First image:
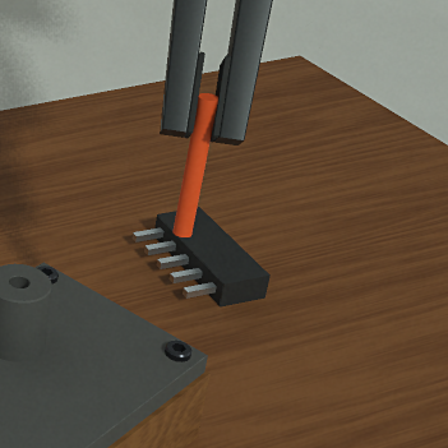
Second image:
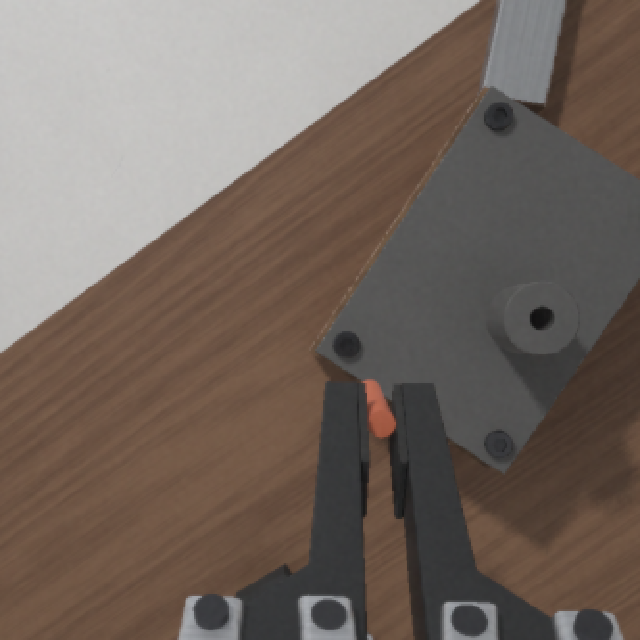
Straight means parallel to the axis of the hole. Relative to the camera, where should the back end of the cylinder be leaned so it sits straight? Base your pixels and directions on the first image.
Toward the camera
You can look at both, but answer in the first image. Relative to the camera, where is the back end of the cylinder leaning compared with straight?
Away from the camera
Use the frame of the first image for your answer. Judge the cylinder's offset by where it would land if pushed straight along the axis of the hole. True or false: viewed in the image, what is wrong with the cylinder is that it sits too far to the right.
True
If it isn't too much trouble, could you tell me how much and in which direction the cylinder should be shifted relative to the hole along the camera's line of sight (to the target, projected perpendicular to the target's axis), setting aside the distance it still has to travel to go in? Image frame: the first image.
15.3 mm toward the camera
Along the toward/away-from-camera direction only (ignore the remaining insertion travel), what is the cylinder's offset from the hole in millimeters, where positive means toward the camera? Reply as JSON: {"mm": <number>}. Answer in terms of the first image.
{"mm": -15.3}
